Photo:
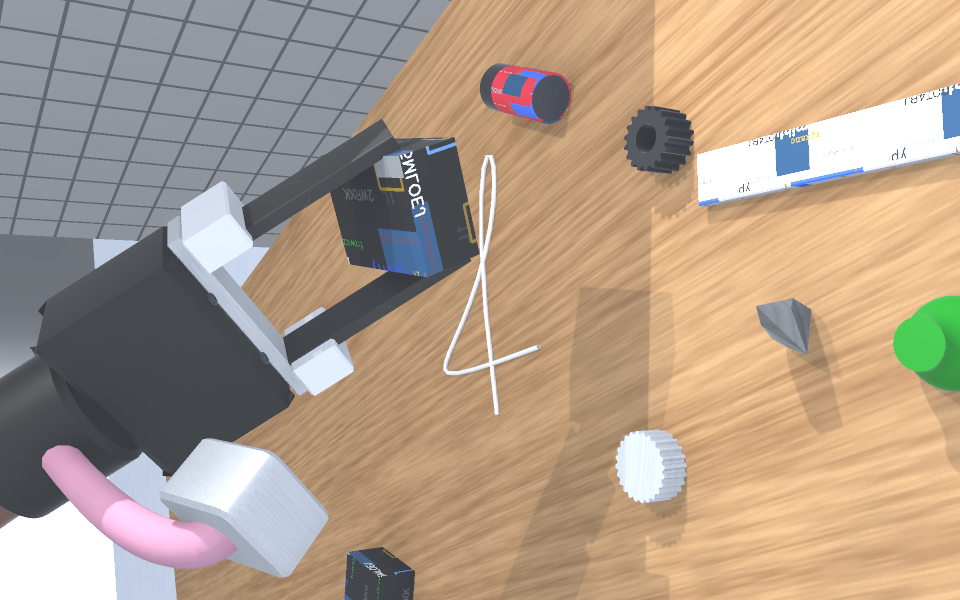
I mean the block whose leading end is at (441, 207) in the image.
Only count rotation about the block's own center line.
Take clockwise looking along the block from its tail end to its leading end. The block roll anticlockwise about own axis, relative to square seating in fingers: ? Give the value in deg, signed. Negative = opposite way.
23.7
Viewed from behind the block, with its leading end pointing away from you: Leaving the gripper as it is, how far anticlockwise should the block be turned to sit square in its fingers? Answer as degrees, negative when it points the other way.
-23.7
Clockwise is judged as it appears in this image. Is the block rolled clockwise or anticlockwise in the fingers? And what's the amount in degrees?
clockwise, 23.7°
